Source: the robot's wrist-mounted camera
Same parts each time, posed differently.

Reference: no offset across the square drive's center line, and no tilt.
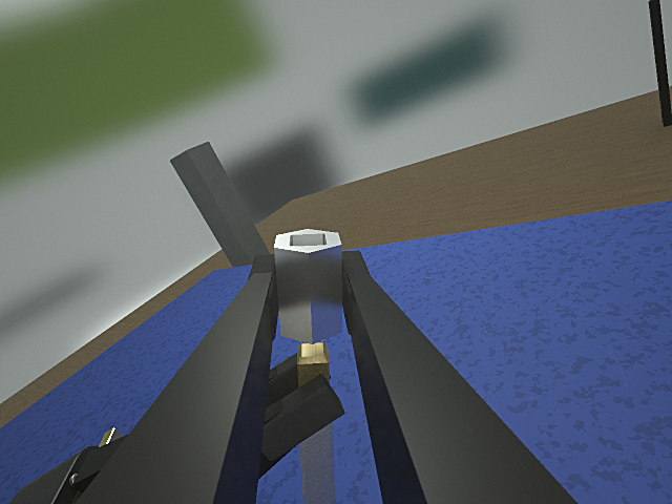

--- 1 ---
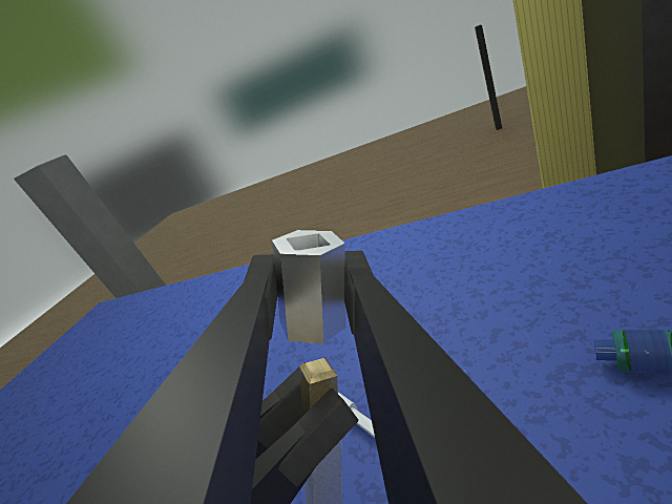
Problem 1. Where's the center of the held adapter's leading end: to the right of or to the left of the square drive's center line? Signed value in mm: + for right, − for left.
-1.5
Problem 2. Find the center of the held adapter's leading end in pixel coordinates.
(312, 325)
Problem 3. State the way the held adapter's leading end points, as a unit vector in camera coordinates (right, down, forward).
[0.02, 0.92, 0.39]
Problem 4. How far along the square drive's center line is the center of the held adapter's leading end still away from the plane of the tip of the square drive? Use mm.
19.3 mm

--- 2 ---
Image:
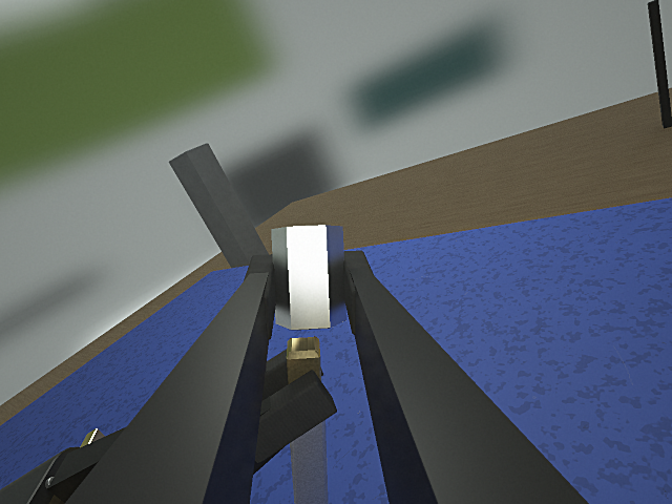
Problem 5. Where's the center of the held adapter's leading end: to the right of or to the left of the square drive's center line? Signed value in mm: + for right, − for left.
3.5
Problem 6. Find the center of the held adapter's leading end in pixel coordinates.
(311, 322)
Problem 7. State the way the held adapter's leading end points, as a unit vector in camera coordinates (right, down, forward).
[0.04, 1.00, 0.02]
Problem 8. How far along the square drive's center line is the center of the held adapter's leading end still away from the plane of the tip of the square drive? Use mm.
8.8 mm

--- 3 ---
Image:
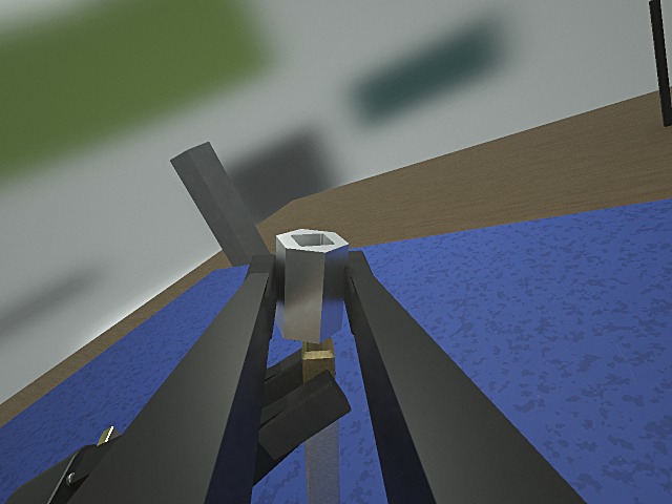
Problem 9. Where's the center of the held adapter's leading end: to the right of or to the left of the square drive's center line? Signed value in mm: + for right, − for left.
-3.6
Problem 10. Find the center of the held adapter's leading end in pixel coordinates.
(307, 325)
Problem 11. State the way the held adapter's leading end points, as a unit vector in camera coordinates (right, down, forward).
[-0.07, 0.94, 0.34]
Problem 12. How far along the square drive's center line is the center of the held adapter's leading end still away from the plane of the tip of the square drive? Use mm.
6.7 mm

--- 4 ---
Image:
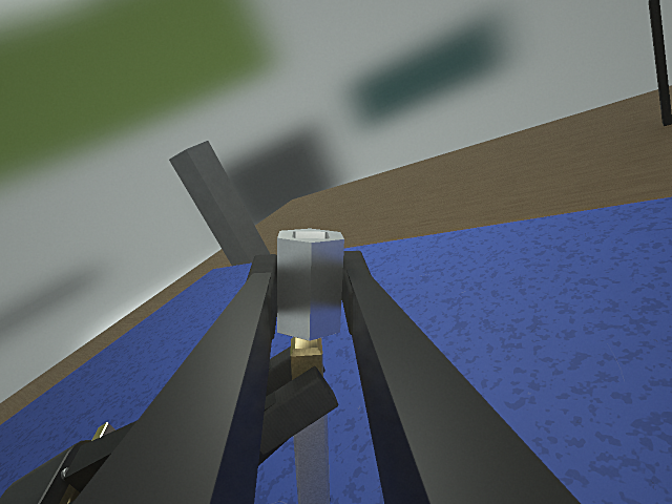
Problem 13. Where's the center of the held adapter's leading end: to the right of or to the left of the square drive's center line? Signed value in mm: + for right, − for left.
1.3
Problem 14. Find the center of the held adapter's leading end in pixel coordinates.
(308, 325)
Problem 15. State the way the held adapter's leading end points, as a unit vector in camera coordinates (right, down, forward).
[-0.04, 0.97, 0.23]
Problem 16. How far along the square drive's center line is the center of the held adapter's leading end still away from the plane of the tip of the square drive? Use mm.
8.9 mm

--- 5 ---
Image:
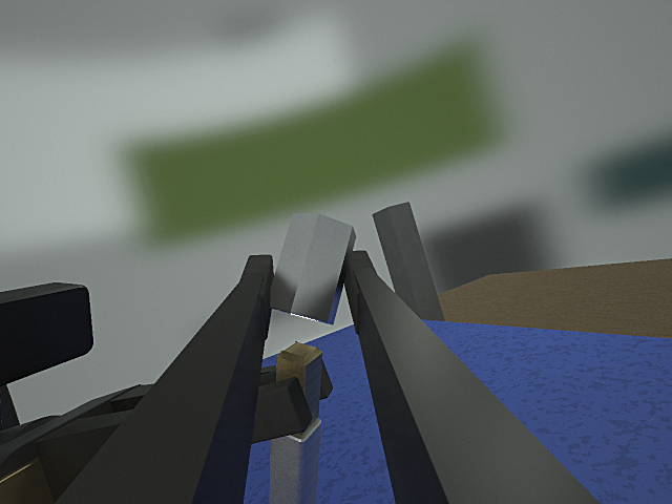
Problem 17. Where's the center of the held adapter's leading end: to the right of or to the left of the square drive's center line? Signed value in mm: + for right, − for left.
-0.6
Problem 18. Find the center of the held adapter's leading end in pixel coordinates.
(300, 316)
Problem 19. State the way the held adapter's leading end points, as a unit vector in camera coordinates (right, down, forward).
[-0.25, 0.95, -0.20]
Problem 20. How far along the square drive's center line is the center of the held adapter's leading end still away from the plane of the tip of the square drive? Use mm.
11.9 mm

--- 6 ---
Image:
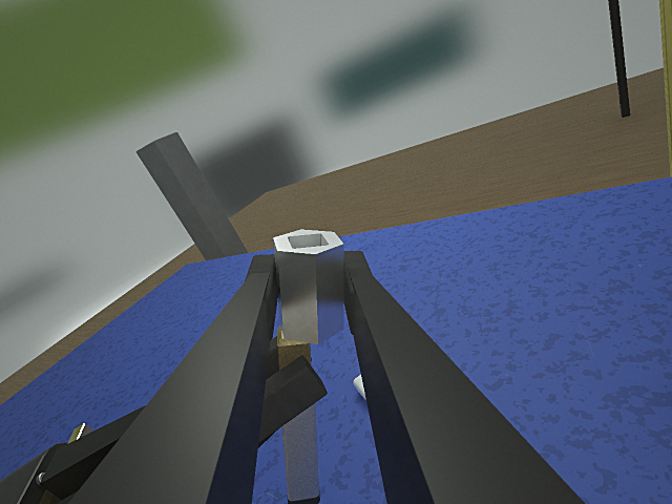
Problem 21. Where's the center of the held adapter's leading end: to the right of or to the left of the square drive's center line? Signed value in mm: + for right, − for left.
7.3
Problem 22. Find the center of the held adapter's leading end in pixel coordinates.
(311, 325)
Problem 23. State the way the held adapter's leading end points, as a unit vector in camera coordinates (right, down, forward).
[0.01, 0.93, 0.37]
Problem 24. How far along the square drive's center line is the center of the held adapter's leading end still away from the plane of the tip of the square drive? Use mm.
2.0 mm

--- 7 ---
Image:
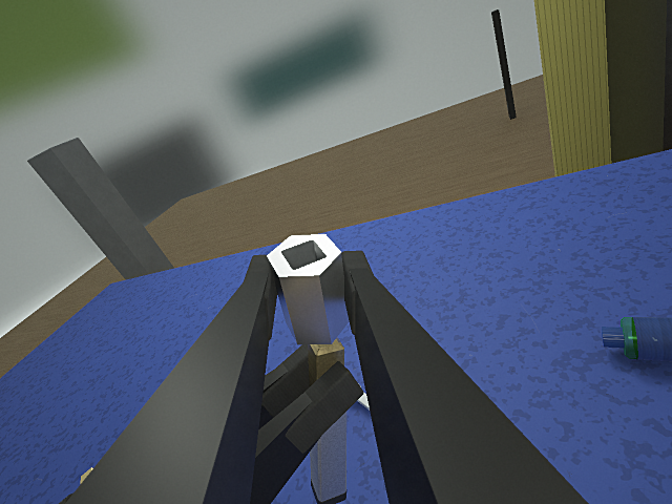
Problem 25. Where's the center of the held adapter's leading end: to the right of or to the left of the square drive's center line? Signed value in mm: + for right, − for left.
-3.2
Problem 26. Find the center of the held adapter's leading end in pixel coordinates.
(317, 322)
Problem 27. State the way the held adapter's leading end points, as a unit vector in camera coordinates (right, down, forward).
[0.11, 0.79, 0.61]
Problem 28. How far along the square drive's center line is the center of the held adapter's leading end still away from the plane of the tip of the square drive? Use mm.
8.8 mm
